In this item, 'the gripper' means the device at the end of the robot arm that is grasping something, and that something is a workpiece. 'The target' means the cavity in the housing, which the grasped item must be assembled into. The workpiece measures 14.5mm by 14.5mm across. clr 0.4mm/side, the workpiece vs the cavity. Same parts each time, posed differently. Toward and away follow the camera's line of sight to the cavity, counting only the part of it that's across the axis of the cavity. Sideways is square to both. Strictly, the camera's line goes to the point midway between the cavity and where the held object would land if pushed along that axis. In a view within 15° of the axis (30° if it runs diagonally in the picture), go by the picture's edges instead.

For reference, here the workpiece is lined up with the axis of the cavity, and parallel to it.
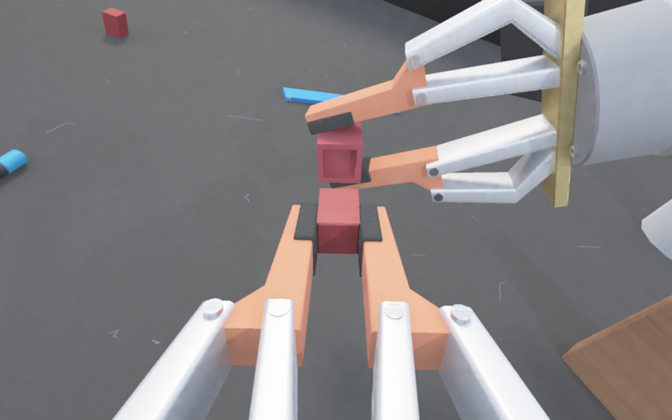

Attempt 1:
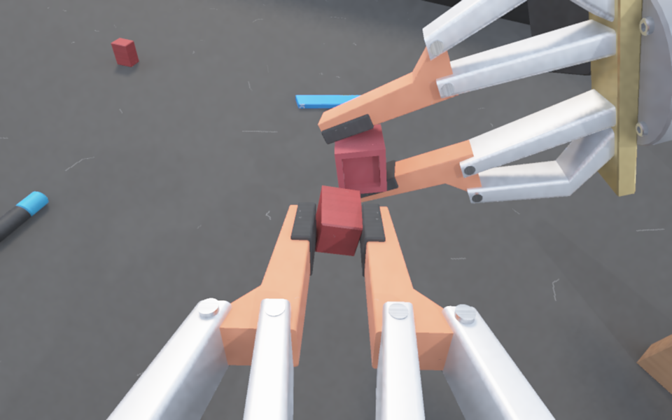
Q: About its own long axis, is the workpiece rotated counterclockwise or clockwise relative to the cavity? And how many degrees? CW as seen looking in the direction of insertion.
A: clockwise, 18°
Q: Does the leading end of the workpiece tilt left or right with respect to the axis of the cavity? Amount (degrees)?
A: left, 2°
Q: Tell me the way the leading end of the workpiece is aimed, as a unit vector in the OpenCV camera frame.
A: [-0.02, -0.66, 0.75]

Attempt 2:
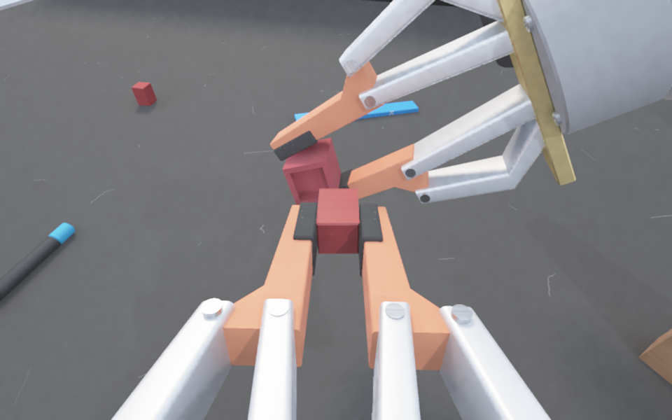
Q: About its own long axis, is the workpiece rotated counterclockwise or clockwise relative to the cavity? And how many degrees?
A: clockwise, 13°
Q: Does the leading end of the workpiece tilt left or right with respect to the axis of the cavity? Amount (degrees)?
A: left, 3°
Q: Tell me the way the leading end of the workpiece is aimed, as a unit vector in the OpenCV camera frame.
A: [0.02, -0.62, 0.79]

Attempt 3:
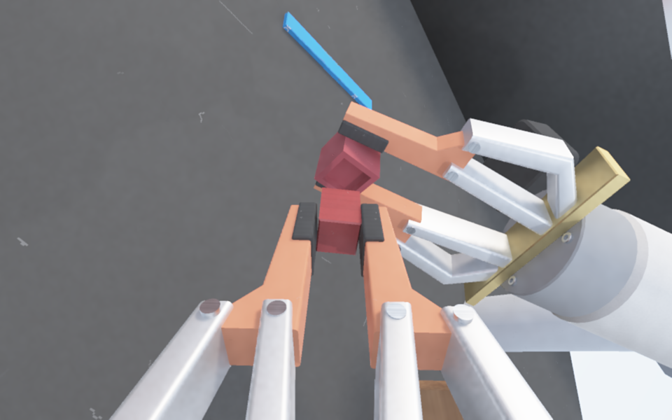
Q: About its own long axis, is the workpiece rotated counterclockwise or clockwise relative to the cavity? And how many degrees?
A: counterclockwise, 33°
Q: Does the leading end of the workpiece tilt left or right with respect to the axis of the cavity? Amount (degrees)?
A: left, 4°
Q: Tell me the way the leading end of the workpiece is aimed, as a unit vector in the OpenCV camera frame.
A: [0.02, -0.56, 0.82]

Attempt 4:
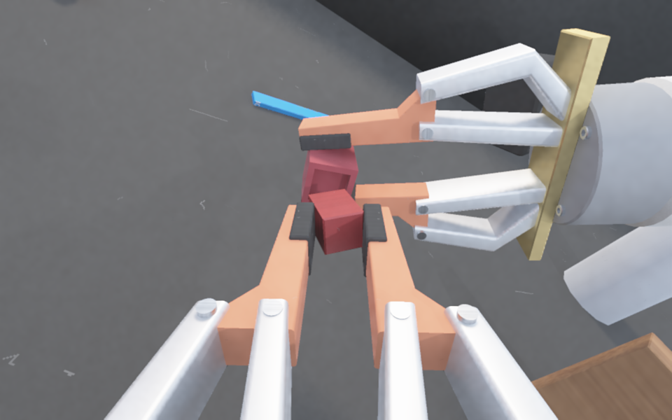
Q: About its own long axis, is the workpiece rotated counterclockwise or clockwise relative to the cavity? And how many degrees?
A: counterclockwise, 14°
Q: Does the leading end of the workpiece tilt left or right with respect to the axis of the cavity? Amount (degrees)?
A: left, 15°
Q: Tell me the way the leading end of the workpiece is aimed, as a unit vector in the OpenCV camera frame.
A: [-0.30, -0.42, 0.85]

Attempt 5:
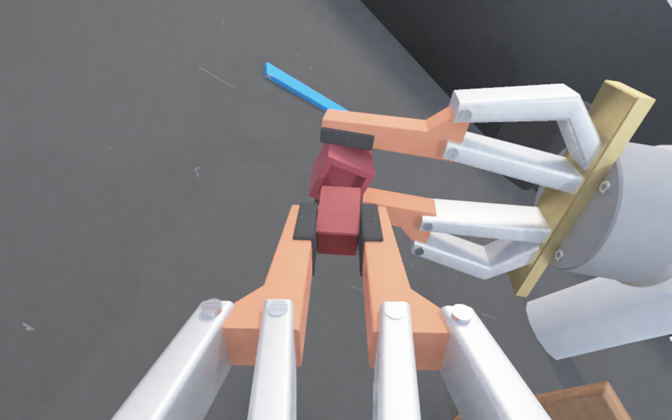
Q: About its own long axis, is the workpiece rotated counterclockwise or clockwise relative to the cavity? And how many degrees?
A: counterclockwise, 24°
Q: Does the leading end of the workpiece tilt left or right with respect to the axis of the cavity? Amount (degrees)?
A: right, 3°
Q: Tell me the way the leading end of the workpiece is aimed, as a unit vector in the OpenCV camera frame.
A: [0.07, -0.79, 0.60]

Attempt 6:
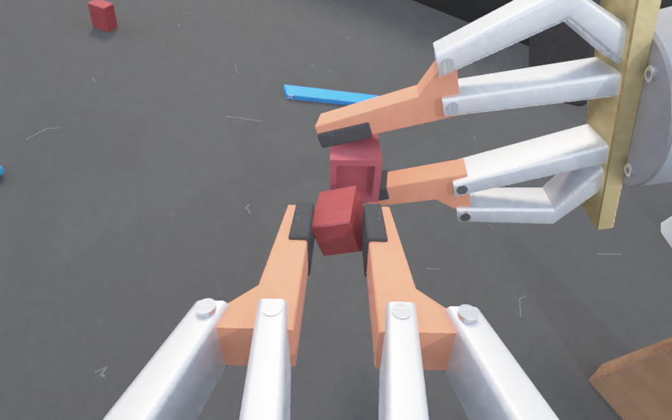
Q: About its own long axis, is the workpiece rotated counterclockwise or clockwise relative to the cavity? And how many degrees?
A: counterclockwise, 19°
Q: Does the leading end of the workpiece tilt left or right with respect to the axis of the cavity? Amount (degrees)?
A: right, 8°
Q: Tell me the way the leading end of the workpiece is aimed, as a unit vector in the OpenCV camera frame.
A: [0.14, -0.63, 0.77]

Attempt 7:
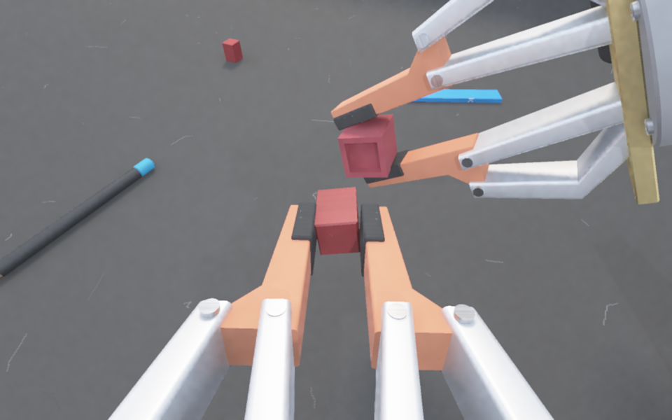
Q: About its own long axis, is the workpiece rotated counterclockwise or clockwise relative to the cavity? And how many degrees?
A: clockwise, 5°
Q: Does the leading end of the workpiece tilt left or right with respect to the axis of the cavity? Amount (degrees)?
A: left, 16°
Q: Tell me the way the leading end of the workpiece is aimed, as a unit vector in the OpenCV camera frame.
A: [0.02, -0.62, 0.79]
